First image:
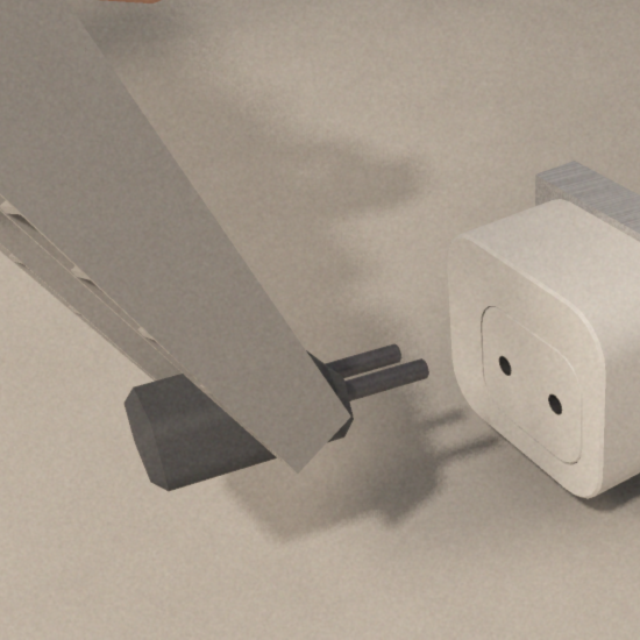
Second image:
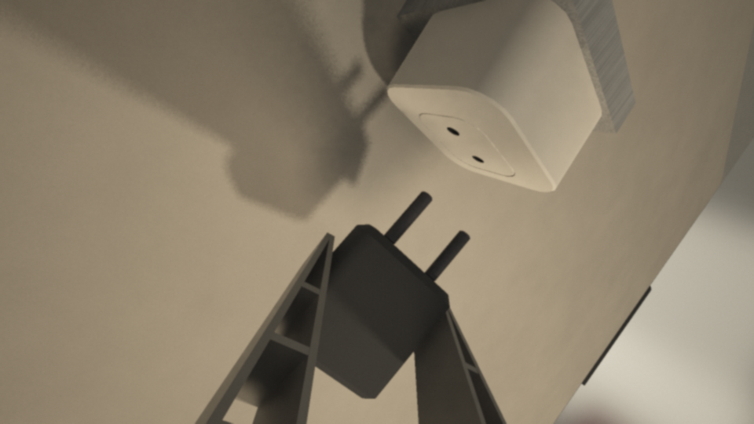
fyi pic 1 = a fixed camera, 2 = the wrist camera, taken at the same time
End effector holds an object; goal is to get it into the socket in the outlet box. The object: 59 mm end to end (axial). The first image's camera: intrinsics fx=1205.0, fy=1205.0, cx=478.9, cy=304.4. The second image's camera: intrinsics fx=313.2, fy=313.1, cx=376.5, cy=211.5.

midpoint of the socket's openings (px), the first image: [529, 384]
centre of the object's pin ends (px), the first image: [412, 359]
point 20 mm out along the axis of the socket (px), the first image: [457, 417]
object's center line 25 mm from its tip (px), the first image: [301, 392]
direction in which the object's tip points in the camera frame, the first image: [0.91, -0.26, 0.32]
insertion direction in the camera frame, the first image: [0.82, -0.33, 0.47]
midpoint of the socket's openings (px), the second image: [466, 146]
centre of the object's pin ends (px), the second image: [447, 214]
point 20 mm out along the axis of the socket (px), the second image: [437, 192]
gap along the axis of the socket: 27 mm
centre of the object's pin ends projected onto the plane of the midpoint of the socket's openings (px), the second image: [492, 143]
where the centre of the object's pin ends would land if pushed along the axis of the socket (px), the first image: [512, 318]
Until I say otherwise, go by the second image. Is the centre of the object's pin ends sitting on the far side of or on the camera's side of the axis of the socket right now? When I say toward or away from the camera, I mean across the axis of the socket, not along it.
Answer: camera's side
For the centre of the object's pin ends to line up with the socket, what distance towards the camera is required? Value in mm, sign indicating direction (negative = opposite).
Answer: -15
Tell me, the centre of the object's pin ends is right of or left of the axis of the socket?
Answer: right
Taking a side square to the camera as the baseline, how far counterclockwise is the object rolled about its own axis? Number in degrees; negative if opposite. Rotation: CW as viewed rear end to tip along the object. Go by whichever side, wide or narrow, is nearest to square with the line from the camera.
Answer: -27
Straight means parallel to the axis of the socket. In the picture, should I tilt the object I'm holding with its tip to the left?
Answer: Yes
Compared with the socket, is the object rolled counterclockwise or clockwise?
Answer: counterclockwise
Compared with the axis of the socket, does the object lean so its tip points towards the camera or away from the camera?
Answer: away
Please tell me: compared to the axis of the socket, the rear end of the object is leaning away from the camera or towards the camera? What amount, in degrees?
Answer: 8° towards
